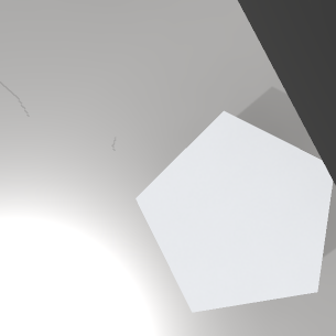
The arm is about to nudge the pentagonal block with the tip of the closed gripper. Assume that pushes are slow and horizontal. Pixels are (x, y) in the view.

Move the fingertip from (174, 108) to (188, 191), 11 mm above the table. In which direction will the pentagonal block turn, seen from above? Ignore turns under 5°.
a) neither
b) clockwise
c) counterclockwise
c
